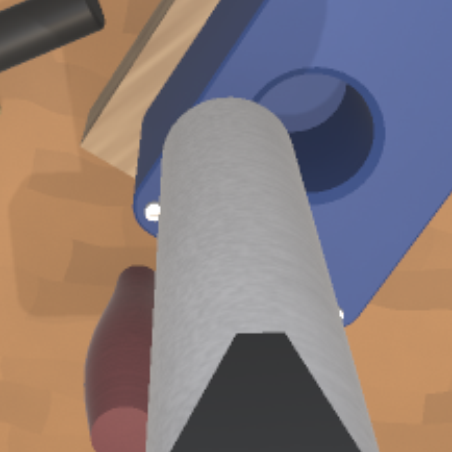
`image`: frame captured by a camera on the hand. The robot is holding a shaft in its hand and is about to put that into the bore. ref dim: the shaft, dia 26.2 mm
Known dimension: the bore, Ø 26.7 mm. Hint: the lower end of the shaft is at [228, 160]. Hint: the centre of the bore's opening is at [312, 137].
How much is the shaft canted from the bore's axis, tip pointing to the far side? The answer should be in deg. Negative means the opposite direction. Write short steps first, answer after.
If it were straight, the shaft would be seen about 21° from end-on
It's seen about 21° from end-on
Its back end leans 21 - 21 = 0°
Answer: 0
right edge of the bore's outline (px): [374, 123]
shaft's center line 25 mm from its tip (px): [233, 210]
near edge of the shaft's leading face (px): [213, 99]
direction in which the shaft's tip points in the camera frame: [-0.06, -0.28, 0.96]
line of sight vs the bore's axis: 21°
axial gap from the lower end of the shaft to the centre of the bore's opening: 11.0 mm
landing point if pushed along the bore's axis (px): [226, 141]
